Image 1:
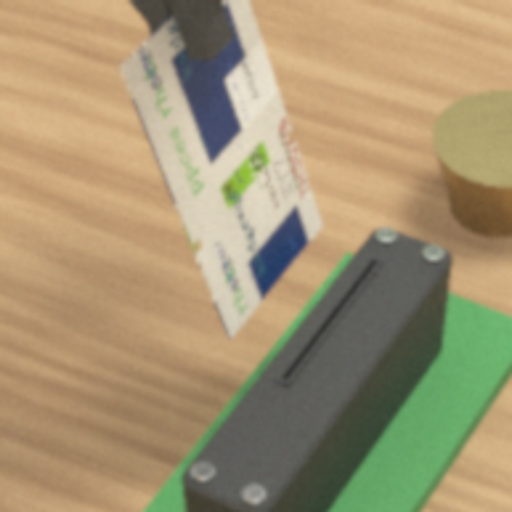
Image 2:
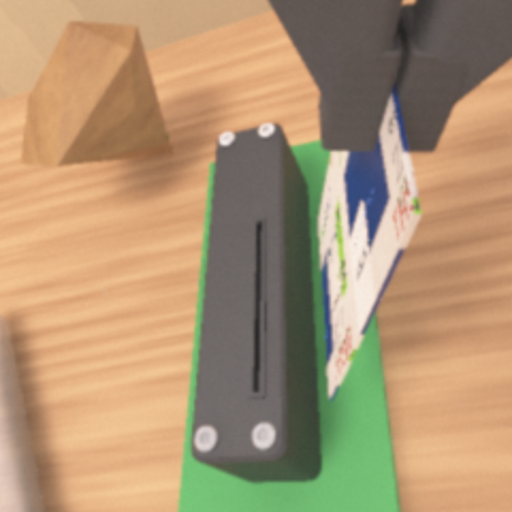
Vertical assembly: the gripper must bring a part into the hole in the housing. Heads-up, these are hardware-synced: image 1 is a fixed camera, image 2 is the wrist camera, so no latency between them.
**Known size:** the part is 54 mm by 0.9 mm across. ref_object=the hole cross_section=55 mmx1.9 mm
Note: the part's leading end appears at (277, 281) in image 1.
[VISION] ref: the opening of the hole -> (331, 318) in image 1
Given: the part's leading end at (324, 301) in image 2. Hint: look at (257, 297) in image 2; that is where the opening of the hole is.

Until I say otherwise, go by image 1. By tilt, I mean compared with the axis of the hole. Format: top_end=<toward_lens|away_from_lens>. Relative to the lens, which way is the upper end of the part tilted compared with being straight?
top_end=away_from_lens

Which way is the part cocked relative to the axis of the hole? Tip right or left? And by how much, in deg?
Right, 17°

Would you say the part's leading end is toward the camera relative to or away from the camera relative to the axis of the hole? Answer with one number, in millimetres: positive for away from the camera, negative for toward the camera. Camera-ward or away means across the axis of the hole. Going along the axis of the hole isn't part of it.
14

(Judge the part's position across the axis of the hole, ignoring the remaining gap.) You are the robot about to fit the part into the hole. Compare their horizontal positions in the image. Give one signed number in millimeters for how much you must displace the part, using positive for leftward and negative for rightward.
-16 mm

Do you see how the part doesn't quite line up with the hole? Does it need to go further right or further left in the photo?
It needs to go further right.
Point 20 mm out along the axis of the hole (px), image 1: (332, 266)
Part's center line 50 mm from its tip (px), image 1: (222, 132)
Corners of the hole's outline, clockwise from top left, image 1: (372, 259), (377, 262), (287, 379), (281, 377)
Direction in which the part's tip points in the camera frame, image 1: [0.30, 0.65, 0.69]
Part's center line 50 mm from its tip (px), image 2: (351, 200)
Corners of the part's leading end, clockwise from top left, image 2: (318, 224), (321, 224), (332, 395), (329, 395)
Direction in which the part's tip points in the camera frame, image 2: [0.00, 0.59, 0.81]
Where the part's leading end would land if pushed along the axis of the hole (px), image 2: (325, 302)
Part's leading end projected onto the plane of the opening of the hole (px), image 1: (277, 284)

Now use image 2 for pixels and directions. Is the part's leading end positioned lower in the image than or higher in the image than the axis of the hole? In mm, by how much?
Lower, 5 mm

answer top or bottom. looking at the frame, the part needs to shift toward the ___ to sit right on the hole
top
